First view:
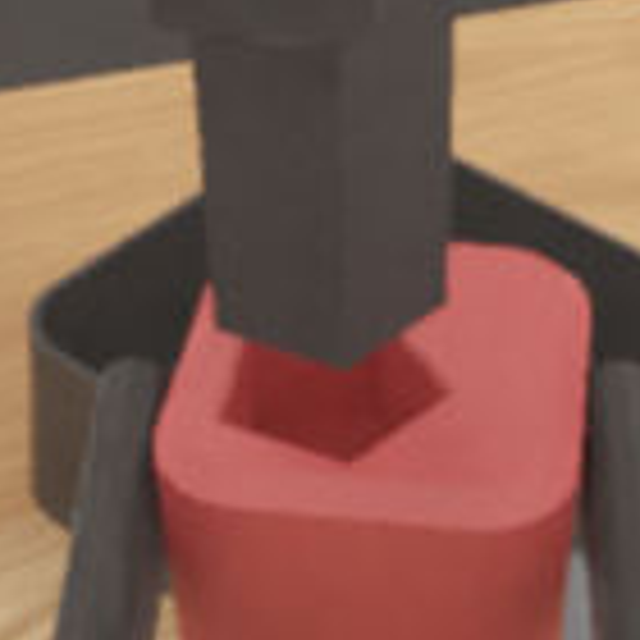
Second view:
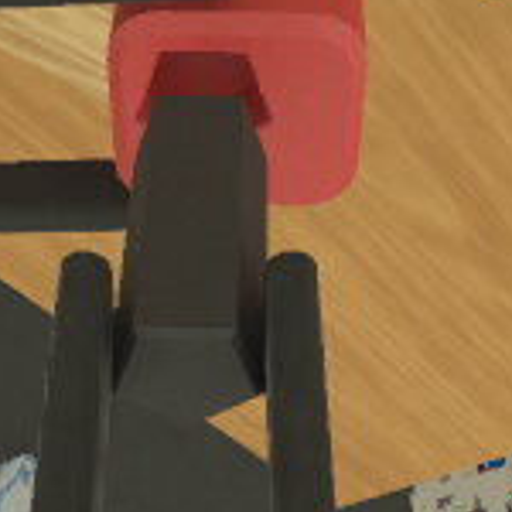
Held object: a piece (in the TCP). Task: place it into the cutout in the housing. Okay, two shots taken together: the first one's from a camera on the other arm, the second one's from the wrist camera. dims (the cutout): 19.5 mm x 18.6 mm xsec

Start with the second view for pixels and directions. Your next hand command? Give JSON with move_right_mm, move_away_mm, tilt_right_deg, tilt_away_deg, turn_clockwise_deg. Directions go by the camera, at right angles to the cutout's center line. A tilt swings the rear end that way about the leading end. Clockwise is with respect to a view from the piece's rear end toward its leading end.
{"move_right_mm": 0.0, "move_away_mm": 0.1, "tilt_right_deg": 0, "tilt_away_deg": 0, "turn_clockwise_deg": 0}
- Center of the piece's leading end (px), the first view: [326, 302]
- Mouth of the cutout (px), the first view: [329, 379]
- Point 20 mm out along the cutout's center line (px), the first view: [323, 182]
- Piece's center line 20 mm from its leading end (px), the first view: [320, 88]
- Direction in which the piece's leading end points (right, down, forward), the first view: [-0.02, 0.75, 0.66]
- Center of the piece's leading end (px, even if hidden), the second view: [201, 138]
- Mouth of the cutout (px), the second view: [203, 102]
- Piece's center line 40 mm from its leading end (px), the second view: [187, 351]
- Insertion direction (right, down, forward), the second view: [0.04, -0.72, 0.69]
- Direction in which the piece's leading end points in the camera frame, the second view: [0.04, -0.72, 0.69]
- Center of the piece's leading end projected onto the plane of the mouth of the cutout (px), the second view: [203, 102]
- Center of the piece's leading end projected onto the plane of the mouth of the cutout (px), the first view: [328, 379]
